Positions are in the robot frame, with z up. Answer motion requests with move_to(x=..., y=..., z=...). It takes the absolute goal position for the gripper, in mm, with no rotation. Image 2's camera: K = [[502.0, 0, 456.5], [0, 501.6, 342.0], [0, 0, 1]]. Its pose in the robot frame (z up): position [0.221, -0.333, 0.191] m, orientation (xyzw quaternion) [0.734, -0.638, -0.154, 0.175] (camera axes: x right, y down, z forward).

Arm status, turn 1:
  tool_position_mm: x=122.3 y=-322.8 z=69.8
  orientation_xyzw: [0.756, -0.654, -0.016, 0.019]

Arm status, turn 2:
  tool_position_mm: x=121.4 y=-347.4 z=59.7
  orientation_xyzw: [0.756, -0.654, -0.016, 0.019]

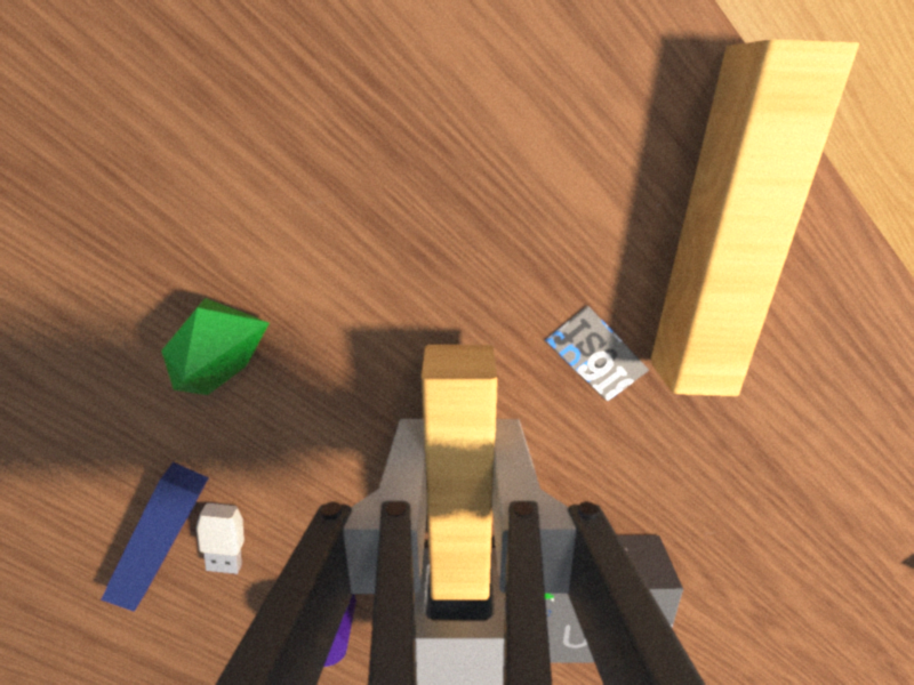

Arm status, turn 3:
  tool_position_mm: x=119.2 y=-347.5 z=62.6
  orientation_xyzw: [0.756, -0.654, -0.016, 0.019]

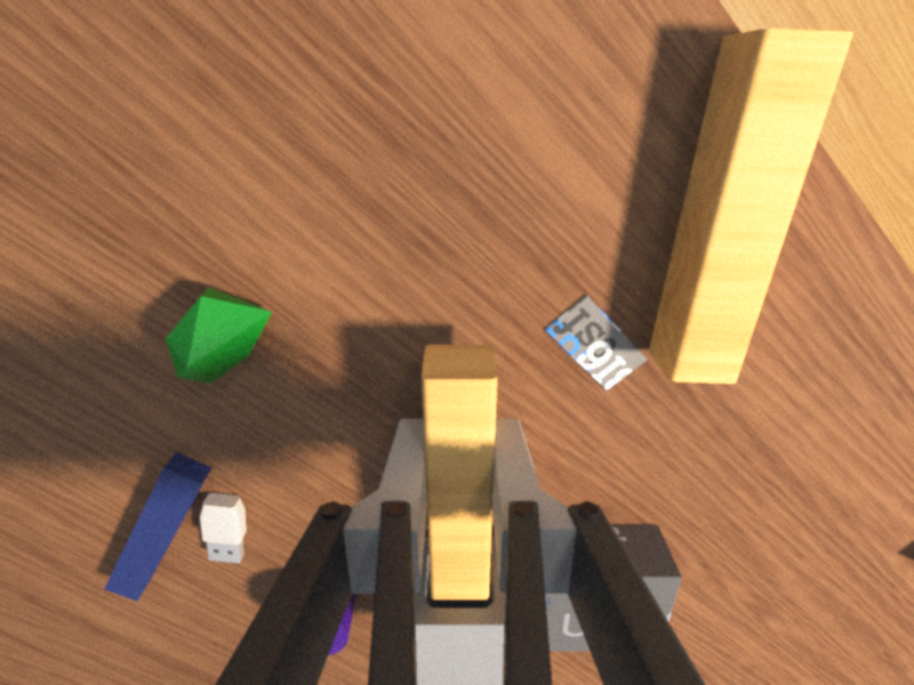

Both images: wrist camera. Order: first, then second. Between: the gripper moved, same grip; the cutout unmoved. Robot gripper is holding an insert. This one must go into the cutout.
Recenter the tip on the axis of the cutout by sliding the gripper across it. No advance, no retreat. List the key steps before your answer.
Now at x=119.2 y=-347.5 z=62.6
Move by x=0.0 y=0.0 z=-0.2
x: 119.2 + 0.0 = 119.2
y: -347.5 + 0.0 = -347.5
z: 62.6 - 0.2 = 62.4
Answer: move_to(x=119.2, y=-347.5, z=62.4)
